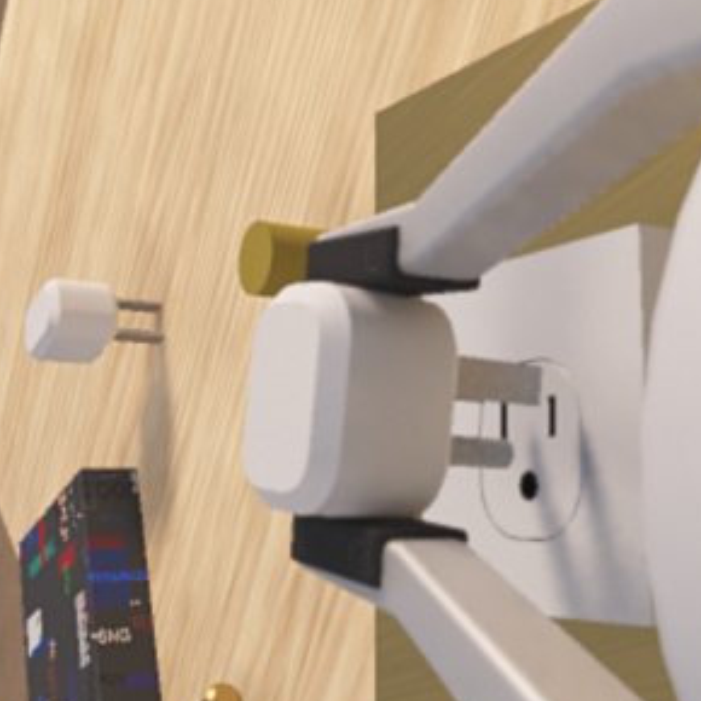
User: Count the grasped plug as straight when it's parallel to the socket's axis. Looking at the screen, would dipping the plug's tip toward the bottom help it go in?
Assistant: No
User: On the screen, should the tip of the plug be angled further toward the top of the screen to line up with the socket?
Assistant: Yes
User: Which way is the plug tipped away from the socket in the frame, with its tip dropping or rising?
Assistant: dropping
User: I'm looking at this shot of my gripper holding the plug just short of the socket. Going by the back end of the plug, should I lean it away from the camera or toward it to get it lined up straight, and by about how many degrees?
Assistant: Away from the camera, 6°
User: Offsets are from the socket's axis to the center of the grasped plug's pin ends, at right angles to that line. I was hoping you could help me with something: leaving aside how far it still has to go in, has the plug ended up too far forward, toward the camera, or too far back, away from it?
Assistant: forward
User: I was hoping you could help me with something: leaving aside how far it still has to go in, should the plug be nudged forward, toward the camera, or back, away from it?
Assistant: back
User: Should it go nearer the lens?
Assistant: No
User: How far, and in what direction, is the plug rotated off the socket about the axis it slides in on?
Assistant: 6 degrees clockwise
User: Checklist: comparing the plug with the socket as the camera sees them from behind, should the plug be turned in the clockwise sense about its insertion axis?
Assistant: No
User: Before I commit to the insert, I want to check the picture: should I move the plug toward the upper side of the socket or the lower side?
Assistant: Move it toward the lower side in the picture.
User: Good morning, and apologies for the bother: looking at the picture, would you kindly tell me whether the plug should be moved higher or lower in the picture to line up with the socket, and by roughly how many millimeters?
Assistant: Lower, by 5.1 mm
